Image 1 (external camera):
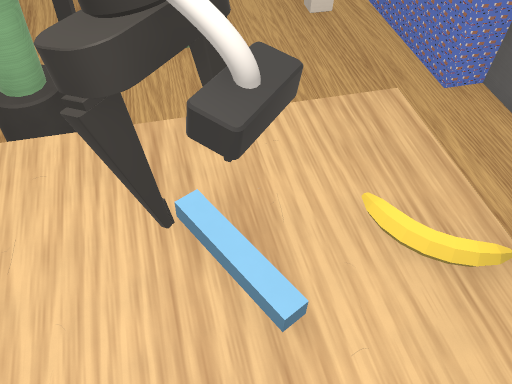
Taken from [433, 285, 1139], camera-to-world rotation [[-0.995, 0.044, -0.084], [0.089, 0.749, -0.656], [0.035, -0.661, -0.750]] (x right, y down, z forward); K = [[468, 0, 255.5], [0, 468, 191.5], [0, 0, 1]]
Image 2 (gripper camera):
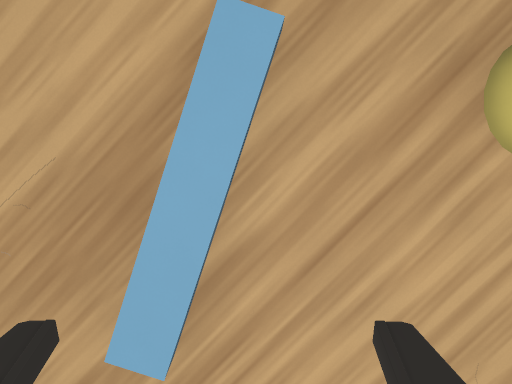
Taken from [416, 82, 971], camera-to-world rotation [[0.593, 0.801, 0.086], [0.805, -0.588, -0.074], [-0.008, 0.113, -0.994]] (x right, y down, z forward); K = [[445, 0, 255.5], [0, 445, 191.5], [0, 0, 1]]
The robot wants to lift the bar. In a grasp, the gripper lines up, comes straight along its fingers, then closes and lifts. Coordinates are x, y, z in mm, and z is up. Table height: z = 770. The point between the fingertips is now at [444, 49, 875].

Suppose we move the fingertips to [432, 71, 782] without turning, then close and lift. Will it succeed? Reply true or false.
false

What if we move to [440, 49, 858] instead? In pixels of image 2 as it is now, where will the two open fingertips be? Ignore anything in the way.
[76, 292] and [348, 292]

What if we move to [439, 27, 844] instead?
[35, 316] and [274, 317]

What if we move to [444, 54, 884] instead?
[56, 334] and [404, 335]

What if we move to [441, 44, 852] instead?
[72, 299] and [329, 299]

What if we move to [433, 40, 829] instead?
[78, 259] and [295, 260]
